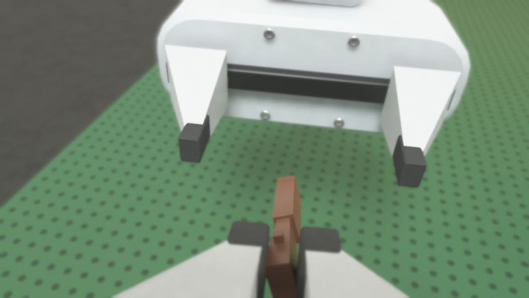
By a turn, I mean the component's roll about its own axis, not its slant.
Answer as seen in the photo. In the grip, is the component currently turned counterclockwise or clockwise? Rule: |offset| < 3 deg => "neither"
Counterclockwise
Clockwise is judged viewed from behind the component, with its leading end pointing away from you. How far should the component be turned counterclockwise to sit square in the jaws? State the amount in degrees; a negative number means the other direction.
-16.8
